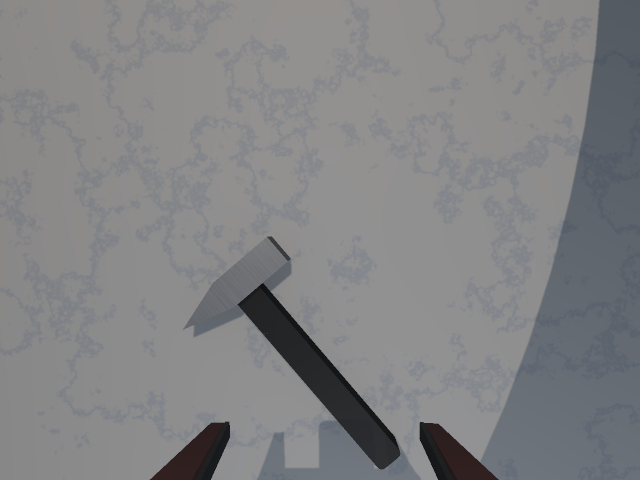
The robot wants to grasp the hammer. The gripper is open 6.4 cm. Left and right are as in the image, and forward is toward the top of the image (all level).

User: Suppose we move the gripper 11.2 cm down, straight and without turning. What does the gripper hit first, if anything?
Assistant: Nothing
